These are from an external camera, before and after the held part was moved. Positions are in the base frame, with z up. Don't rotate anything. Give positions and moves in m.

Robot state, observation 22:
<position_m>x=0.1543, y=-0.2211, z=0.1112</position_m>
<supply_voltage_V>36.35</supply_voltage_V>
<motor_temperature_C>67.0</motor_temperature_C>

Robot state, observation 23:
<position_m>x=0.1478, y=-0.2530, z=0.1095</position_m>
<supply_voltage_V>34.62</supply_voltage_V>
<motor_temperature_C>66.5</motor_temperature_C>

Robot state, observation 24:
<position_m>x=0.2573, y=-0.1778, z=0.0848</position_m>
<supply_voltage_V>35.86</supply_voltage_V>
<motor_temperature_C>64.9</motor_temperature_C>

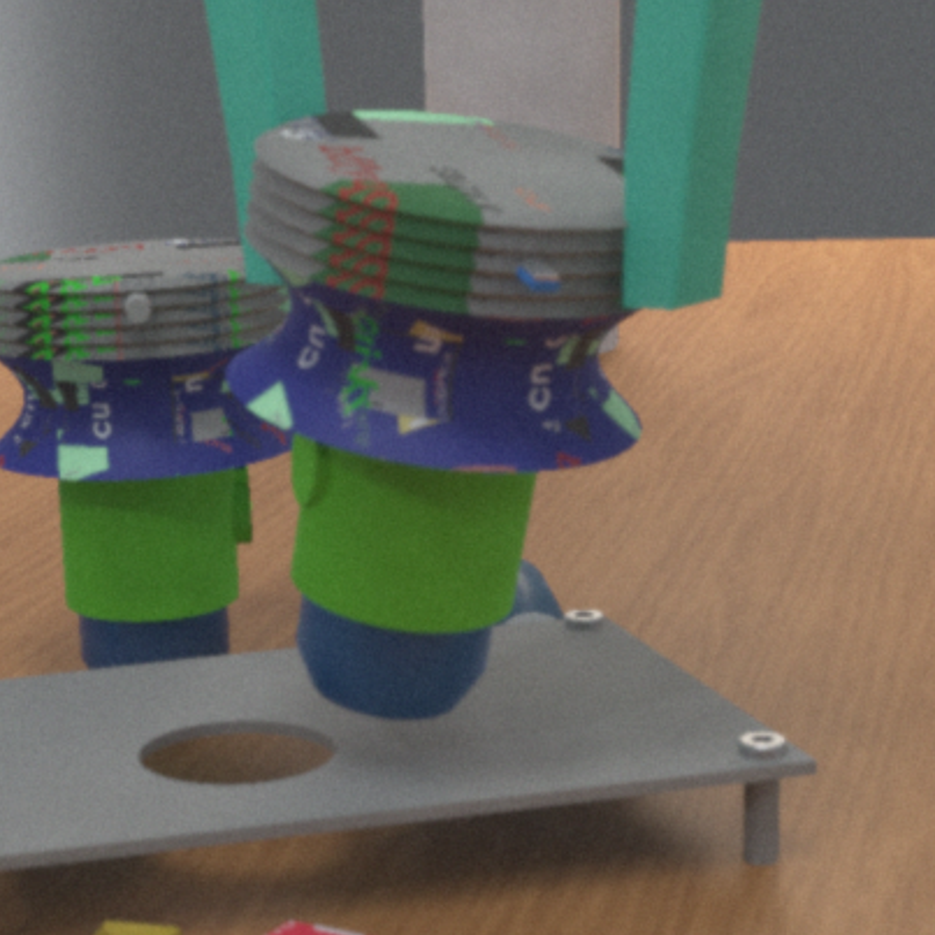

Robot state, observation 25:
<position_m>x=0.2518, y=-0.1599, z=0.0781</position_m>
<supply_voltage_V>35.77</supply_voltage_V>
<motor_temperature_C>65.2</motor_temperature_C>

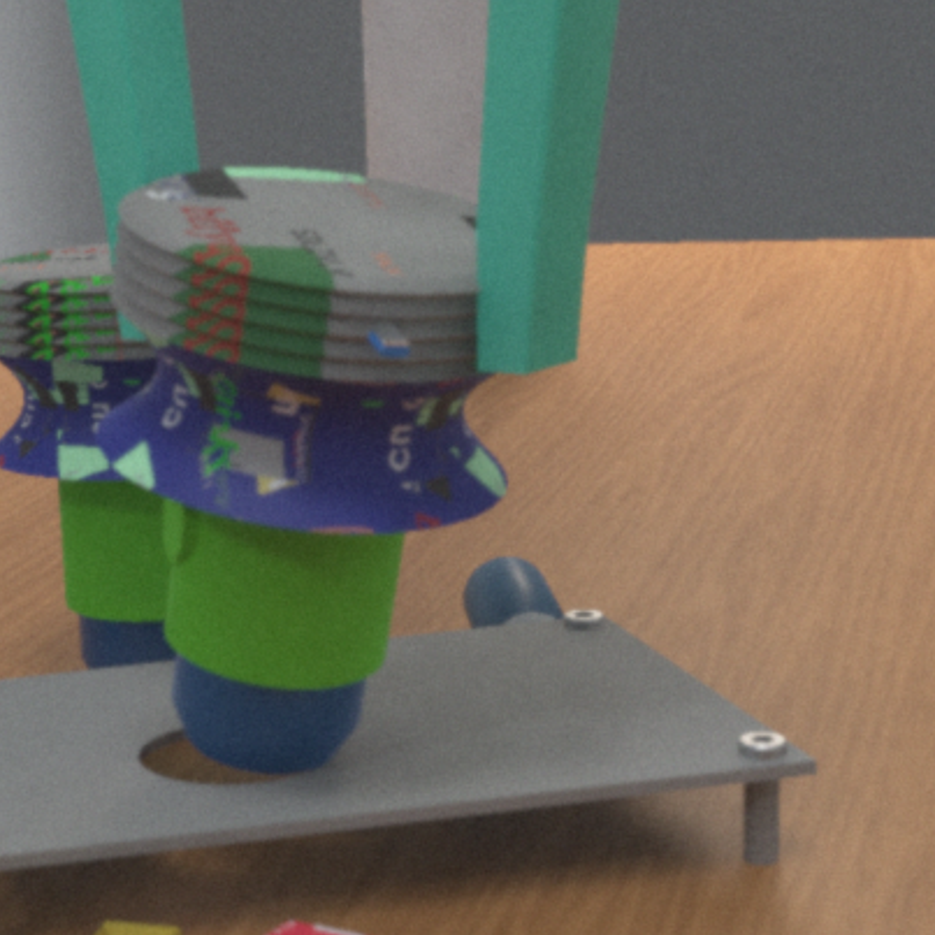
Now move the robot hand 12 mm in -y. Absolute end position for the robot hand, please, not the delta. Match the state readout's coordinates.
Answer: x=0.2518, y=-0.1719, z=0.0781

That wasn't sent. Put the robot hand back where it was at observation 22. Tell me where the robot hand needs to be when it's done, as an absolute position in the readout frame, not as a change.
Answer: x=0.1543, y=-0.2211, z=0.1112

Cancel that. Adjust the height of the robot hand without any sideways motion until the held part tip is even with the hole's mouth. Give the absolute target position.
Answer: x=0.2518, y=-0.1599, z=0.0756
